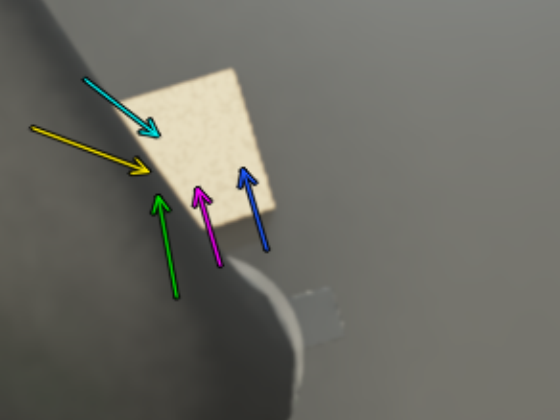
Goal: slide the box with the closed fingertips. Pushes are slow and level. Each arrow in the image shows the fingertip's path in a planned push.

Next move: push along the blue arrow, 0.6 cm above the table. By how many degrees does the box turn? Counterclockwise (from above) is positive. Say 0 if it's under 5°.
15
